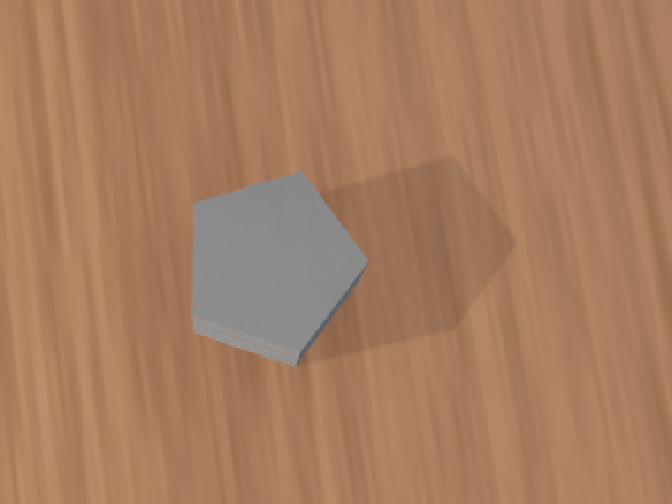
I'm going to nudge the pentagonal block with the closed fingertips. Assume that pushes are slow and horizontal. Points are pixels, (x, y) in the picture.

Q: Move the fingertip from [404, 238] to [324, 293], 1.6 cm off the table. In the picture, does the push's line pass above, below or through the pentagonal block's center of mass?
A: Below it

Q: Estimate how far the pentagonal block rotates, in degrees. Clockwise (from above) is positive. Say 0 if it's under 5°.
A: 27
